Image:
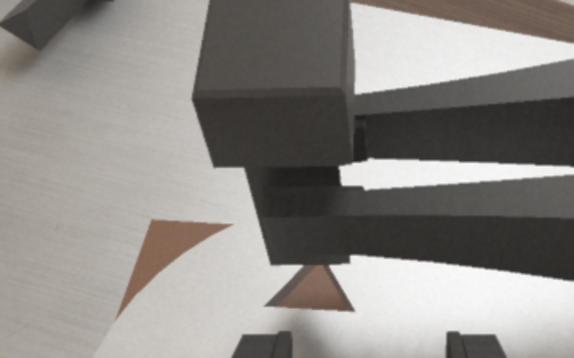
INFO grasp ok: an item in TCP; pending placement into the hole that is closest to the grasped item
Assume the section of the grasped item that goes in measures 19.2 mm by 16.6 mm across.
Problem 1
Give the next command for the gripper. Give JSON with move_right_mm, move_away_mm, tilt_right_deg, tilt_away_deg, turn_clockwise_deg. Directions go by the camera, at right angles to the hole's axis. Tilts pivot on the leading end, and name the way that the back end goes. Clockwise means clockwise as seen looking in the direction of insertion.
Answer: {"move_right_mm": -0.5, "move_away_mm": -1.5, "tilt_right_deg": 4, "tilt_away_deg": 9, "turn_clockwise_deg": 3}
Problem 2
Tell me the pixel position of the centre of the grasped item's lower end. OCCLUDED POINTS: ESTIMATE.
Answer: (312, 246)
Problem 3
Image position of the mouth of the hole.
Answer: (313, 288)
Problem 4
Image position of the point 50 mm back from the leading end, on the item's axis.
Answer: (285, 102)
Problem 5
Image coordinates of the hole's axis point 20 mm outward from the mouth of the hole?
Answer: (309, 233)
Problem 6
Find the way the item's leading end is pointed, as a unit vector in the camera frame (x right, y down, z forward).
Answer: [0.05, 0.57, 0.82]
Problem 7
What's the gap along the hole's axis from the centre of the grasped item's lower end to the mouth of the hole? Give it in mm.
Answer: 13.8 mm
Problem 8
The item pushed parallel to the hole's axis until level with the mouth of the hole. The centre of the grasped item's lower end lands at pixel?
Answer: (314, 283)
